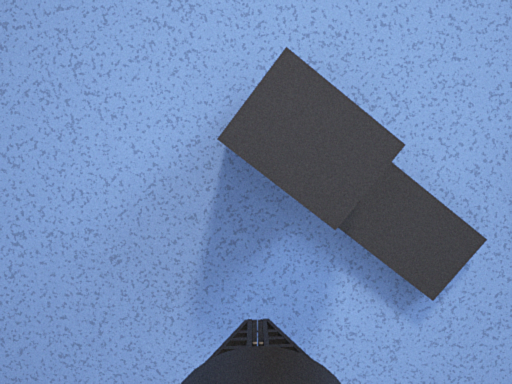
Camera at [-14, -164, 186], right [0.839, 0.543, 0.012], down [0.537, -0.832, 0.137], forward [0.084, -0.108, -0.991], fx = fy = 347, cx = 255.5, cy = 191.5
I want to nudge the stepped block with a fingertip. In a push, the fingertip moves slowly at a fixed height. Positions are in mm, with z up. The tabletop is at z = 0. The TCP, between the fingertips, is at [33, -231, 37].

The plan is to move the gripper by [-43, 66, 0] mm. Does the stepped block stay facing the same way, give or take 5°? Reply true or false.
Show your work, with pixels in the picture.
The push goes from [257, 325] to [257, 150].
In the picture, it goes mostly up.
The center of mass is at [324, 160]. Projected to the push's height, it's at [332, 162].
The push's line passes left of the center of mass.
Pushing up, left of the center of mass, turns it clockwise.
Answer: false

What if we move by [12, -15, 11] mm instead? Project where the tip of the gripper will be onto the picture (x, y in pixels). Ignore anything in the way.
[262, 380]
